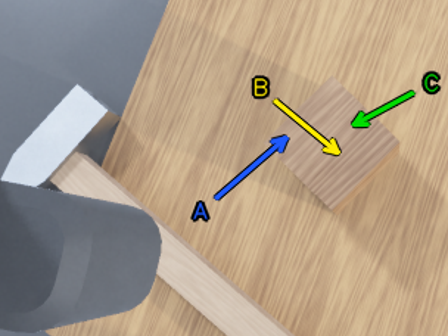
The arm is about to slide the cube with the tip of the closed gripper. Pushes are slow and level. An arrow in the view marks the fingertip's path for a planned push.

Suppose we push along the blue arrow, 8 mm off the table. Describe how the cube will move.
It slides, and turns clockwise by about 25° (seen from above).
